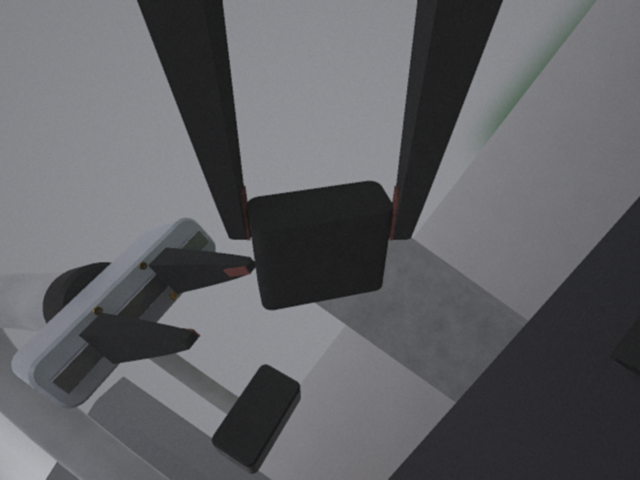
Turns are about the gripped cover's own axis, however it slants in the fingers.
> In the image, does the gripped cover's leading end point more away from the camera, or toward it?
Away
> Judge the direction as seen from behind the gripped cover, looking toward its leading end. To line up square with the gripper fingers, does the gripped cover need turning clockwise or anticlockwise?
Clockwise
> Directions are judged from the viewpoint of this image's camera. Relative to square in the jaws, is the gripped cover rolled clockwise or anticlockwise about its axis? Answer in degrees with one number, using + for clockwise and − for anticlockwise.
-13.9
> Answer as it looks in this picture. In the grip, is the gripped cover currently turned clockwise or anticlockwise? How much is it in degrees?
Anticlockwise, 13.9°
